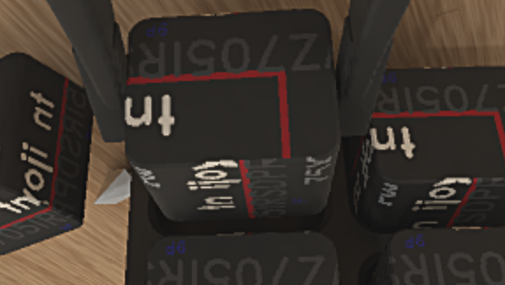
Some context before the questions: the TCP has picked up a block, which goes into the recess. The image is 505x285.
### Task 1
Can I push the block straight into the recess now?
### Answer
No. Swing the block's rear end 3 degrees to the right and 10 degrees away from the viewer, pivoting on its leading end. Shift the block 2 mm away from the viewer. Then guide it straight in.
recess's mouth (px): (239, 169)
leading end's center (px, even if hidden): (242, 155)
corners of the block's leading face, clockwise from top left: (164, 103), (316, 94), (326, 212), (163, 220)
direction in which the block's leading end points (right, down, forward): [0.07, 0.35, 0.93]
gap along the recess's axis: 12 mm
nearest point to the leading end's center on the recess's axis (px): (238, 148)
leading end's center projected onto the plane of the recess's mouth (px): (242, 176)
